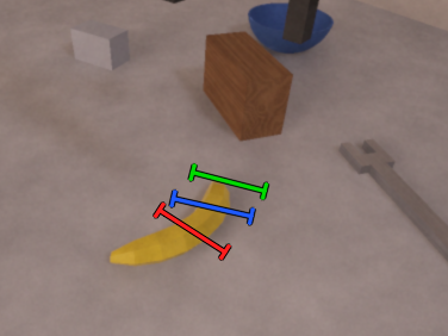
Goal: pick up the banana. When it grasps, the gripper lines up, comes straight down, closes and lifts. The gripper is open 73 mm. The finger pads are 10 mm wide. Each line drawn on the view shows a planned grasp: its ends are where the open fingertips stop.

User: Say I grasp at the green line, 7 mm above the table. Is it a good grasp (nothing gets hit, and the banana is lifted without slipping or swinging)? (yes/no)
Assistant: no
